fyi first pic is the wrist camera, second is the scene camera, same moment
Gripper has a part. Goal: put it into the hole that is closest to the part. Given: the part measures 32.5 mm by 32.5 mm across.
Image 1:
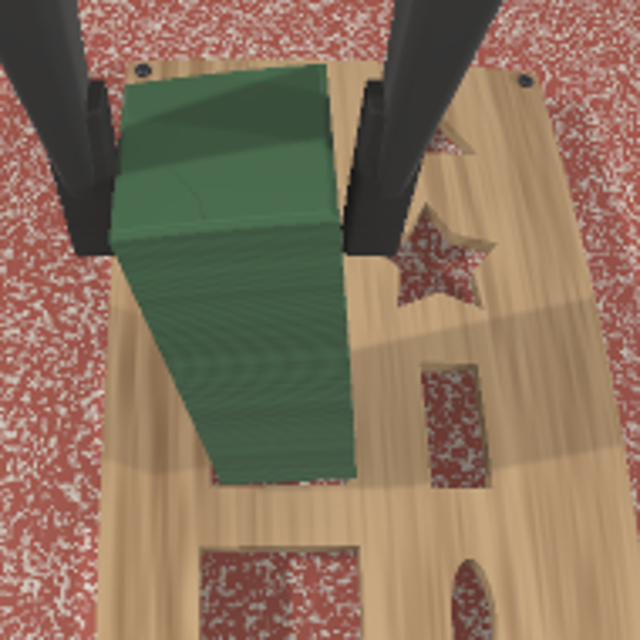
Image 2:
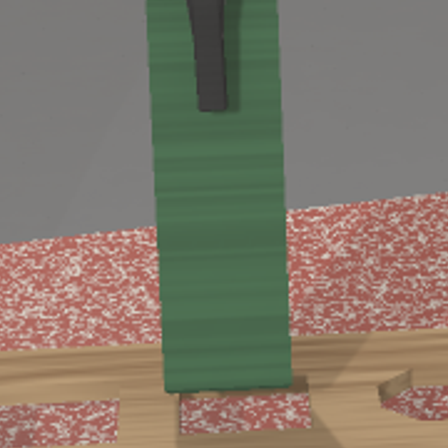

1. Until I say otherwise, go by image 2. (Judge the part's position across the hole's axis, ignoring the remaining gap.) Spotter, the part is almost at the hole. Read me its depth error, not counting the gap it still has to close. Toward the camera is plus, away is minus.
+2 mm

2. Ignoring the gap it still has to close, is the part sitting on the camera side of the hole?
Yes

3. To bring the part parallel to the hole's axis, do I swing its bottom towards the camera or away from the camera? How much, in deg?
Away, 8°

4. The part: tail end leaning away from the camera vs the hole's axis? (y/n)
Yes

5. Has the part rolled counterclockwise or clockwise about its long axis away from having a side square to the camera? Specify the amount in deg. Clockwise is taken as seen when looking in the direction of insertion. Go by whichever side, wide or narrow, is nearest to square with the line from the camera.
Clockwise, 1°

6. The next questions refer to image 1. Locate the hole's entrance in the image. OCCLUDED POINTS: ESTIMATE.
(276, 423)

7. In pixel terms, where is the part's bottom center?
(287, 422)

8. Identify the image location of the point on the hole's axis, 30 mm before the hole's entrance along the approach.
(281, 369)

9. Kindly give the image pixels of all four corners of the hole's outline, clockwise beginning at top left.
(209, 365), (338, 365), (345, 485), (209, 486)

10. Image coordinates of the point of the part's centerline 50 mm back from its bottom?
(264, 318)

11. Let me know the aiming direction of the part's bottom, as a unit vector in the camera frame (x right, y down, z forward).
[0.15, 0.29, 0.95]

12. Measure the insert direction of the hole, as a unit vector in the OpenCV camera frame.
[0.00, 0.30, 0.96]

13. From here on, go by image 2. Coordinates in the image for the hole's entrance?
(244, 403)

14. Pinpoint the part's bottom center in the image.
(228, 375)

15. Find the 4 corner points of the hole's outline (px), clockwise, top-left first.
(179, 381), (306, 374), (312, 427), (179, 434)

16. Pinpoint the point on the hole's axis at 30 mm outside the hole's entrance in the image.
(240, 297)

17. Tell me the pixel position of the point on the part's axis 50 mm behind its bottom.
(220, 188)

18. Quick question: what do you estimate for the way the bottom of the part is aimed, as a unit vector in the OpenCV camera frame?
[0.02, 0.98, 0.18]

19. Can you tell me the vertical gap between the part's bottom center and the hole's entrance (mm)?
9 mm

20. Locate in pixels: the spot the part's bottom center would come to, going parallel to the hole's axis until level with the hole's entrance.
(230, 408)

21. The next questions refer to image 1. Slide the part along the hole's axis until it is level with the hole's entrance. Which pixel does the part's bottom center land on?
(285, 437)

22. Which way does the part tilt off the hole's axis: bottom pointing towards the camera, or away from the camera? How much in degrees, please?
Away, 1°

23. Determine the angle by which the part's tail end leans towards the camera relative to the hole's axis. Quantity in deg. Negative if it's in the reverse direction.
+1

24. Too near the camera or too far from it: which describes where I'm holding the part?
Too near the camera.

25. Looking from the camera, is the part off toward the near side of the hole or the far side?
Near side
